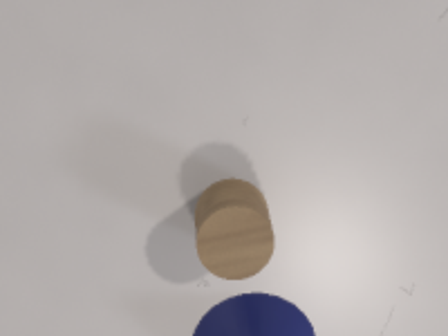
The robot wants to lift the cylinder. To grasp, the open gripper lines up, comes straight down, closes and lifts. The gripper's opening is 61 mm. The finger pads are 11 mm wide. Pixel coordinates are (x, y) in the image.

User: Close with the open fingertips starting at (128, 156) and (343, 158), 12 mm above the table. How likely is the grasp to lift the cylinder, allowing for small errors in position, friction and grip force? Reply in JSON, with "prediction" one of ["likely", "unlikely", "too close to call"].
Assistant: {"prediction": "unlikely"}
